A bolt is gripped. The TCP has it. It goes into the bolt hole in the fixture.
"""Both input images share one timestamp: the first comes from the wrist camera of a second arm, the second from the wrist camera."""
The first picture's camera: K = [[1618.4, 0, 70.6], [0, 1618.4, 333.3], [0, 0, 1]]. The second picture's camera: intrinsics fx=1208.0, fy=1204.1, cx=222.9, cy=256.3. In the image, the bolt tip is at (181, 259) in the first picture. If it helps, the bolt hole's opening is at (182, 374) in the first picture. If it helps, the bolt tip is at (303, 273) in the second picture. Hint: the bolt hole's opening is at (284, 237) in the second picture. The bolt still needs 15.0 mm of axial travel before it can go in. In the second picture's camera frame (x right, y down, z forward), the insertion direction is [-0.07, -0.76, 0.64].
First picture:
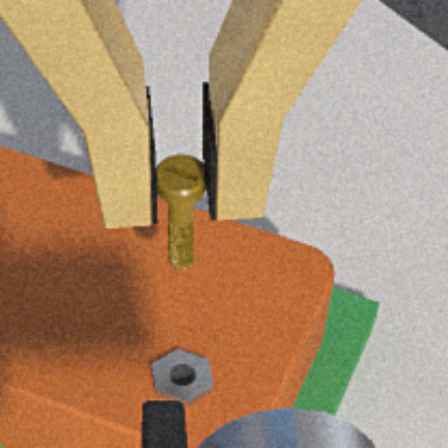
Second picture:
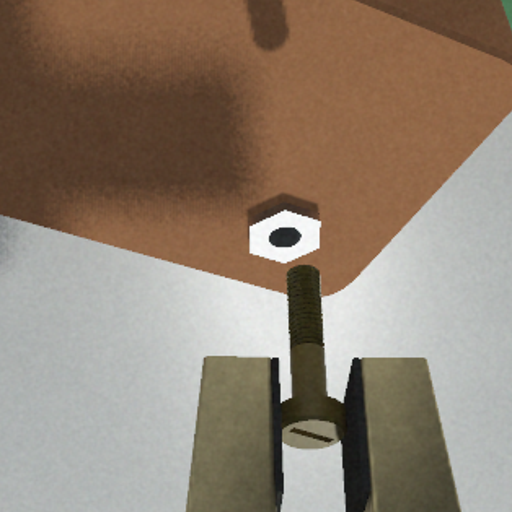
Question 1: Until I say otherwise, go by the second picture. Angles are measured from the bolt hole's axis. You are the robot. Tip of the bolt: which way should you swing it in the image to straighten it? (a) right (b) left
b

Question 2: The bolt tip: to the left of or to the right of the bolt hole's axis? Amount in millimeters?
2 mm right

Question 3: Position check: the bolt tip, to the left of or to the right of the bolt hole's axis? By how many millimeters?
2 mm right

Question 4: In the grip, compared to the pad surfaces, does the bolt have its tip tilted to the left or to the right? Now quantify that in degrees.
0 degrees

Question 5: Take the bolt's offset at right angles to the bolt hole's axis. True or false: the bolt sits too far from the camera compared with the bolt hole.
False

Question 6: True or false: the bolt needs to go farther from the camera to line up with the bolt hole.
True

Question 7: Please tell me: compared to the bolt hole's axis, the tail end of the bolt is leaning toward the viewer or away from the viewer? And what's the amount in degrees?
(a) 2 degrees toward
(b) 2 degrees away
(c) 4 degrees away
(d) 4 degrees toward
c
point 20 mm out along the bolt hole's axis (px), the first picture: (189, 291)
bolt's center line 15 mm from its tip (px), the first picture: (180, 197)
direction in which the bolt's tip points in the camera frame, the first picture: [0.06, 0.56, 0.83]
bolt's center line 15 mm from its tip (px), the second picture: (309, 387)
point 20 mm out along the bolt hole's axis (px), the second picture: (302, 363)
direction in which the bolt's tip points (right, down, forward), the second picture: [0.00, -0.82, 0.58]
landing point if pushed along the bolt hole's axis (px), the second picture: (289, 179)
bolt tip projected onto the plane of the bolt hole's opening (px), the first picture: (176, 321)
